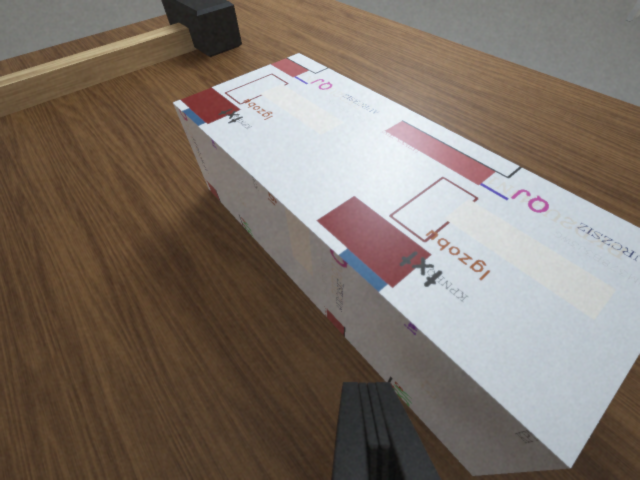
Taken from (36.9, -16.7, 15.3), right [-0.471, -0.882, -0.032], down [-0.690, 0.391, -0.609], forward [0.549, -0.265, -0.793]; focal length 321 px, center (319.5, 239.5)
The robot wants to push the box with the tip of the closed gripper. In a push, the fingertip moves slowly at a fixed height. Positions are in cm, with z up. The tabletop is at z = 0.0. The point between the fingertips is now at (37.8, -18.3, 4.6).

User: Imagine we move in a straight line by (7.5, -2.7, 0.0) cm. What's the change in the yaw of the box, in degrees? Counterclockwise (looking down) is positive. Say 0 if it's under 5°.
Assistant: 0

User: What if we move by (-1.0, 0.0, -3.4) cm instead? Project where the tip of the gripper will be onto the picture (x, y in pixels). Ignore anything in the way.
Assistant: (373, 462)

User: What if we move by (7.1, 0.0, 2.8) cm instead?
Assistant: (258, 198)
